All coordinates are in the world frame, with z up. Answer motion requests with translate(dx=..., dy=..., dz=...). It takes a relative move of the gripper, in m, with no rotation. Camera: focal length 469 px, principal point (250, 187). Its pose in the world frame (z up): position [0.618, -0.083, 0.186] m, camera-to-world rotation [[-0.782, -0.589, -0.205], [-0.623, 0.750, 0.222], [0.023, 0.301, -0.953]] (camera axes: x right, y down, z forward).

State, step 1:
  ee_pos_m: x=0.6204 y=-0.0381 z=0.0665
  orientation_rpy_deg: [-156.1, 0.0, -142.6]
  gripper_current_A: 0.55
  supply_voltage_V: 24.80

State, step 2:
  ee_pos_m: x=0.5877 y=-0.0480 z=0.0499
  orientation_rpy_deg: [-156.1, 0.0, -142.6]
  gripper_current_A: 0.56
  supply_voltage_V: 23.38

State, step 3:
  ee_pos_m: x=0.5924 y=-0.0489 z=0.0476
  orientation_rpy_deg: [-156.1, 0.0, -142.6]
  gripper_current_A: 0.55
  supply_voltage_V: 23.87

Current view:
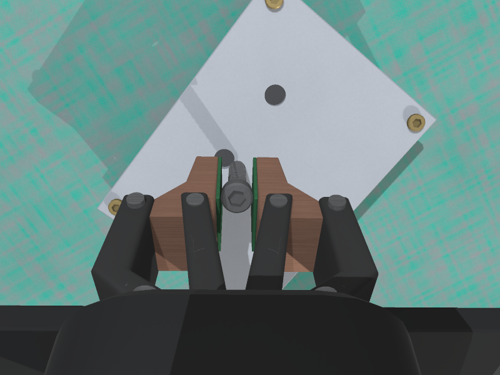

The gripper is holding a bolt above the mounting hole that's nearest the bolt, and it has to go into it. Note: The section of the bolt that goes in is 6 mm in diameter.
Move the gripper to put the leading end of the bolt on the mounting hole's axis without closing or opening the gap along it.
translate(dx=0.0055, dy=0.0006, dz=0.0000)
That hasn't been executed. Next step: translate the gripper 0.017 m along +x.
translate(dx=0.0170, dy=0.0000, dz=0.0000)
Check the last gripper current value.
0.55 A
